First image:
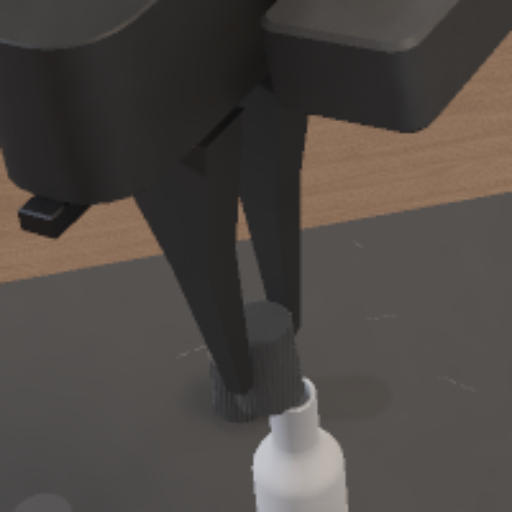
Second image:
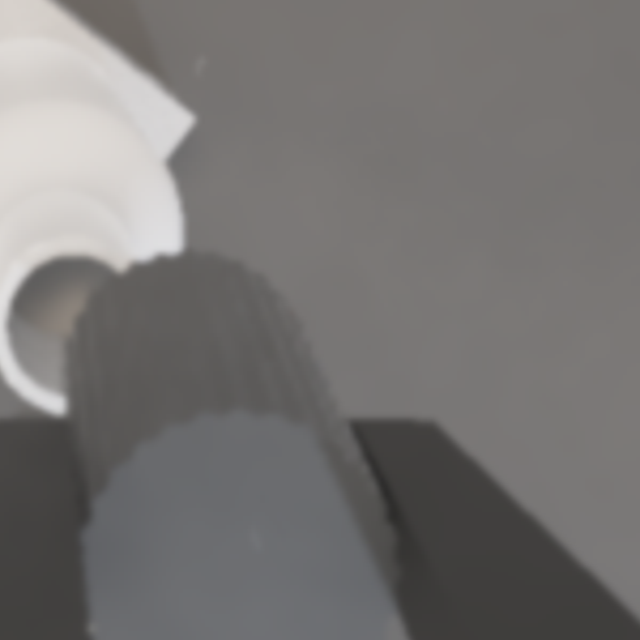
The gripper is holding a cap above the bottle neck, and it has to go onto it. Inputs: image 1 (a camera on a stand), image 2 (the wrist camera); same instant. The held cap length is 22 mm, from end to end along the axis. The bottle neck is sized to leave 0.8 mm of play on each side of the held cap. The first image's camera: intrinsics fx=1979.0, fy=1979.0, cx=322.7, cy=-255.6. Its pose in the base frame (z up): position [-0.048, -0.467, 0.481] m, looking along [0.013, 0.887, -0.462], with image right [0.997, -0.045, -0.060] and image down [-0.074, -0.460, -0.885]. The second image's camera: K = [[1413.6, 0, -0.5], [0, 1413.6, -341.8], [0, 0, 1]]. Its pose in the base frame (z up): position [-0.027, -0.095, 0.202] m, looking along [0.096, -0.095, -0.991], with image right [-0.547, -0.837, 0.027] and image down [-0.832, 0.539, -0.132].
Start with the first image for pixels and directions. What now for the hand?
Tilt the cap's tail end 5° to the right and 5° toward the viewer, pivoting on its leading end. Move the cap 0.0055 m to the right and 0.0054 m away from the viewer. Then slide it straight on.
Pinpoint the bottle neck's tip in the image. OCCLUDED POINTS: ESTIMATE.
[291, 393]
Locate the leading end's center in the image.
[270, 392]
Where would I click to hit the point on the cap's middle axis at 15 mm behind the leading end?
[261, 346]
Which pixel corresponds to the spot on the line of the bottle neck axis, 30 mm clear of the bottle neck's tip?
[284, 307]
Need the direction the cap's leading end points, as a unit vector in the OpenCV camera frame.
[0.15, 0.91, 0.38]
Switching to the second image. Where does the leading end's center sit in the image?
[186, 374]
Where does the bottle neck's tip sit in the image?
[73, 325]
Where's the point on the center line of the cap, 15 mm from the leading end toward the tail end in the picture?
[218, 495]
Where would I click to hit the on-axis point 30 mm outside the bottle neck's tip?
[116, 507]
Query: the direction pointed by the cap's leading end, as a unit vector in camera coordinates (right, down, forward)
[0.00, 0.01, 1.00]
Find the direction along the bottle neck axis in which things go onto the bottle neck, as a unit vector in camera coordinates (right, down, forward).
[-0.03, 0.13, 0.99]
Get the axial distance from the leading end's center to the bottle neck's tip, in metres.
0.0065
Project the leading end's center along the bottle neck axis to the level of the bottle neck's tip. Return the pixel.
[173, 342]
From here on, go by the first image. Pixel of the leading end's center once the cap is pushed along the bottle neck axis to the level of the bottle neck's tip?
[272, 410]
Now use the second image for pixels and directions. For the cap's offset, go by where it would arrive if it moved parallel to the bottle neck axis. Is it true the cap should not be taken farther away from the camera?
Yes
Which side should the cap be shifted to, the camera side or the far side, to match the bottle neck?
The camera side, 3.7 mm.
